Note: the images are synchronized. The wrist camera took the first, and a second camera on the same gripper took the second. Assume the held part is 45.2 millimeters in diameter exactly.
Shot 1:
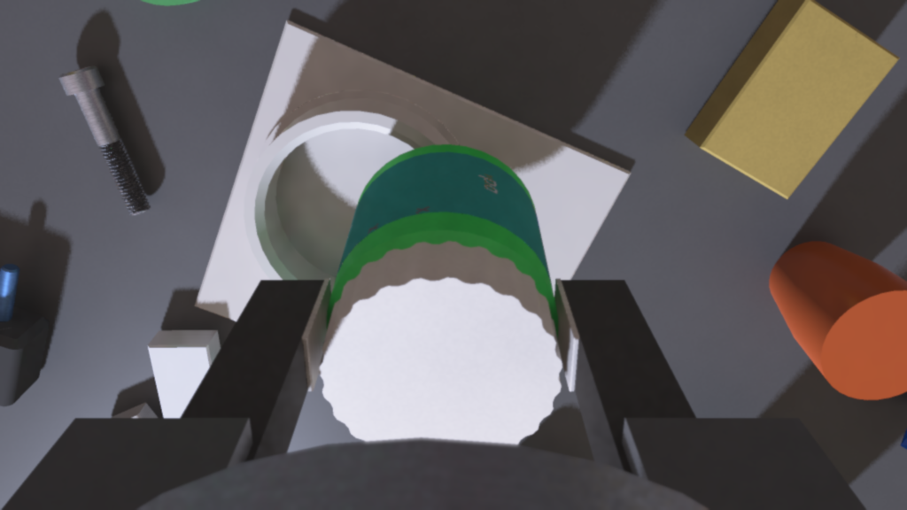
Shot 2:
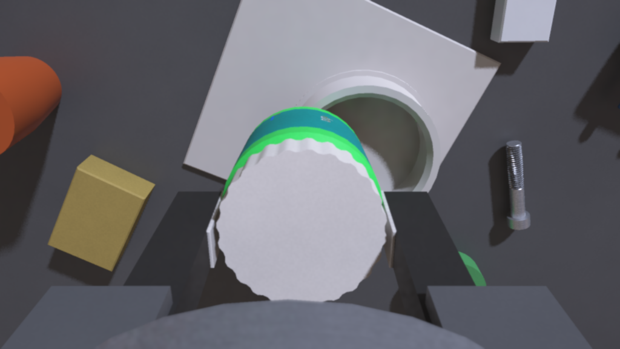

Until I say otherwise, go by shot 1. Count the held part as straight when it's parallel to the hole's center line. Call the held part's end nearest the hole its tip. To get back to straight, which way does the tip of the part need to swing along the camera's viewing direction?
Away from the camera

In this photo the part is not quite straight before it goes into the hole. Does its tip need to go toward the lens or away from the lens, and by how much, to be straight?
Away from the lens, 7°

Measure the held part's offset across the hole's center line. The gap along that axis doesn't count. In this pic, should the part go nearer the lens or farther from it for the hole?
Farther

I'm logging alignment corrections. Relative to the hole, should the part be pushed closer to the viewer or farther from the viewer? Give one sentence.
It should be pushed farther from the viewer.

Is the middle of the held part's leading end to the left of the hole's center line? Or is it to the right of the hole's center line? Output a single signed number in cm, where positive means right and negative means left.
2.20

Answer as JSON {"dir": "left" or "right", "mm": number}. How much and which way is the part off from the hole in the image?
{"dir": "right", "mm": 22.0}
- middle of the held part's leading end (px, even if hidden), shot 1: (446, 226)
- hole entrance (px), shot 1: (357, 223)
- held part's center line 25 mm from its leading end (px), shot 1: (444, 280)
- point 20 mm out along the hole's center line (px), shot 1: (346, 255)
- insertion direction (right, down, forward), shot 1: [0.00, -0.40, 0.91]
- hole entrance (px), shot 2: (363, 161)
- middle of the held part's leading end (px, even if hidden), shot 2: (303, 166)
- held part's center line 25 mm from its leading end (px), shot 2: (302, 189)
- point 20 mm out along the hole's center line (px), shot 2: (370, 184)
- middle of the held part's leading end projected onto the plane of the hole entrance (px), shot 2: (303, 162)
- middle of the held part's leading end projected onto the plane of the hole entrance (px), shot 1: (446, 221)
